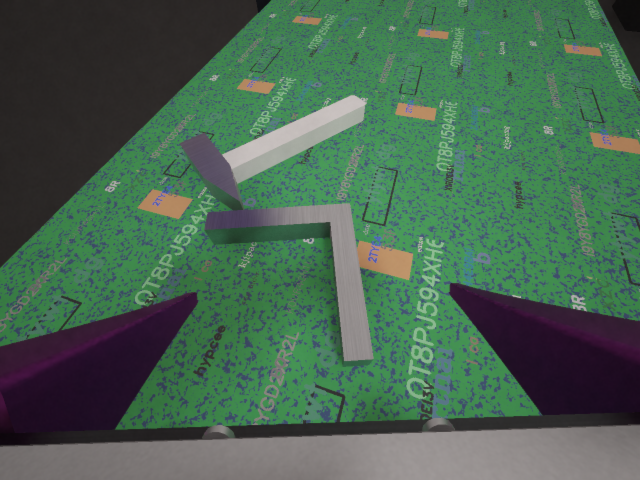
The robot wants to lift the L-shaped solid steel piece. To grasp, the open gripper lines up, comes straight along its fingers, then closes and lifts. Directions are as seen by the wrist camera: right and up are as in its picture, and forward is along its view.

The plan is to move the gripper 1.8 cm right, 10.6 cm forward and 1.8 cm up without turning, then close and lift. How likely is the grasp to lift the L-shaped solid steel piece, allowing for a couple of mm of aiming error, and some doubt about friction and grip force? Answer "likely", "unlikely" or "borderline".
borderline
